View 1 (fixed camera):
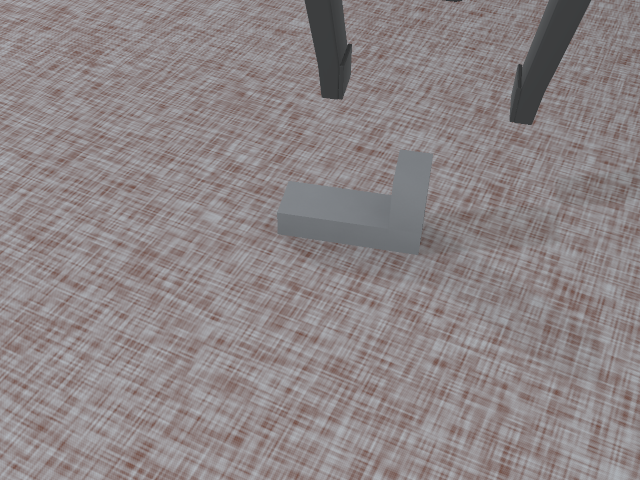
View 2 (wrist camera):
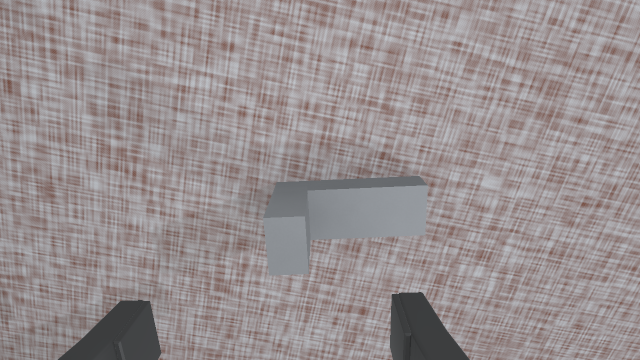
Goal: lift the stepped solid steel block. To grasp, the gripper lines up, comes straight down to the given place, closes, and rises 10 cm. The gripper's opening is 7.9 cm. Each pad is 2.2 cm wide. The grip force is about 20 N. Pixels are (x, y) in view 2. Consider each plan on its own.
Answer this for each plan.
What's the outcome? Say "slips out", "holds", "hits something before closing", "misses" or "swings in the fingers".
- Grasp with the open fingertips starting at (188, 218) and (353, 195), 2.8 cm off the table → holds
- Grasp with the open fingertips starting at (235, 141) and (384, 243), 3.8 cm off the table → slips out
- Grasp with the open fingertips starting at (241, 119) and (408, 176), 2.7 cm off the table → misses
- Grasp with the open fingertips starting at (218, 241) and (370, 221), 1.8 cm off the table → holds
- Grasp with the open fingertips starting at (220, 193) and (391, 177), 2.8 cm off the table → holds
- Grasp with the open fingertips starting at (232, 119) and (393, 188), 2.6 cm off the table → misses
